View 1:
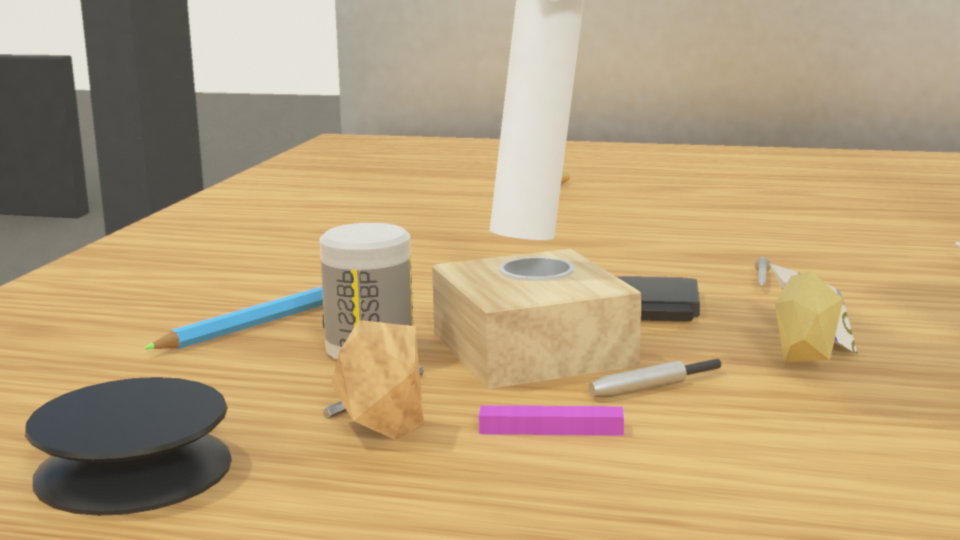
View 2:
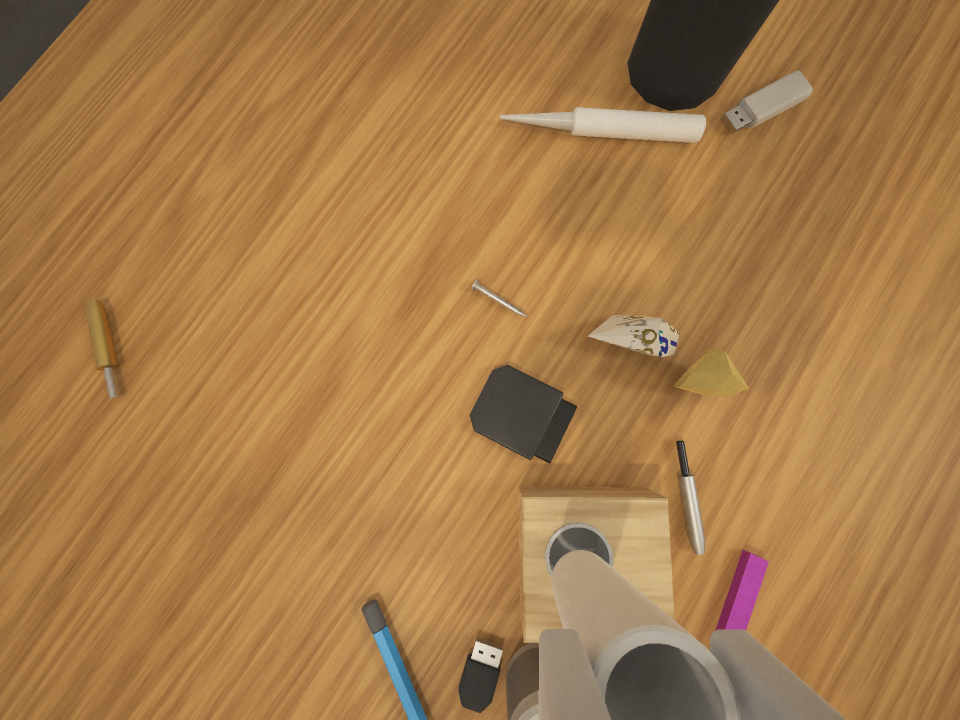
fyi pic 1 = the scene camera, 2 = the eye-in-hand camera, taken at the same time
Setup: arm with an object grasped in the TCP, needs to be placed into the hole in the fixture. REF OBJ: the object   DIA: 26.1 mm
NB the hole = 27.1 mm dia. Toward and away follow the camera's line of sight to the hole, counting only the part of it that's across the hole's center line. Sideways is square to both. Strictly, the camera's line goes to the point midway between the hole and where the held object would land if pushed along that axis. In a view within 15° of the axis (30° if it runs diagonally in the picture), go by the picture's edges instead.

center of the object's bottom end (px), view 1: x=521, y=233
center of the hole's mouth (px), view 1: x=536, y=267
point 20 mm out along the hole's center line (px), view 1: x=536, y=219
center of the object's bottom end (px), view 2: x=582, y=584
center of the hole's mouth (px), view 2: x=579, y=558
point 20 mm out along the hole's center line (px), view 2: x=589, y=574
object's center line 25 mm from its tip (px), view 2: x=592, y=598
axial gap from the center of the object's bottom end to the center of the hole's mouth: 14 mm
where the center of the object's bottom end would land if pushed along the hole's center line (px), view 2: x=576, y=571
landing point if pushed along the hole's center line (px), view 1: x=522, y=267
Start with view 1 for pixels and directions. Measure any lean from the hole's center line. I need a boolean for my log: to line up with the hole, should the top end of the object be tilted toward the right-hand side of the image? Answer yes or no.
no
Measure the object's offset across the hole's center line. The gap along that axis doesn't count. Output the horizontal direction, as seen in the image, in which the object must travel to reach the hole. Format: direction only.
right
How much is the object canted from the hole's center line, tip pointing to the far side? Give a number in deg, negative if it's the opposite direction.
-6.7
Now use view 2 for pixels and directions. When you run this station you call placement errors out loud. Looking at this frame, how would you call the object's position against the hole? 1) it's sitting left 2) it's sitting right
1
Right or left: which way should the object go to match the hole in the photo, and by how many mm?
Right, 4 mm
